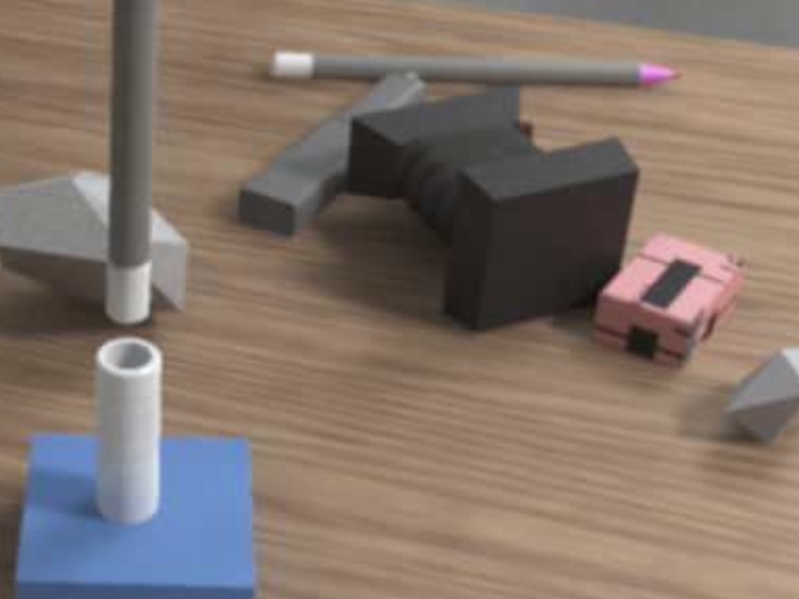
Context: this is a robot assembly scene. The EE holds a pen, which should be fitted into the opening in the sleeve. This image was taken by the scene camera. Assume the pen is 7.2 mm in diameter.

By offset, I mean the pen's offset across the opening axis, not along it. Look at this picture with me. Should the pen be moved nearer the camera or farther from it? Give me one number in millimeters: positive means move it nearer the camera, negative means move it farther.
-1 mm

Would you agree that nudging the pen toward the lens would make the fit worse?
Yes

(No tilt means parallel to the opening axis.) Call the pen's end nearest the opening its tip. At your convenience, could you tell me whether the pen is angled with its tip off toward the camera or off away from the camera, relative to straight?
Toward
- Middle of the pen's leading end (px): (127, 316)
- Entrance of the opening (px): (128, 355)
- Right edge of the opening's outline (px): (152, 355)
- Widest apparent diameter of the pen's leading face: 30 px
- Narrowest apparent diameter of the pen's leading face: 16 px
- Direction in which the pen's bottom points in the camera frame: [-0.01, 0.85, 0.53]
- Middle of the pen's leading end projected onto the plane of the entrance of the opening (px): (127, 360)
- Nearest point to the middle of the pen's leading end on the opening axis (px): (128, 311)
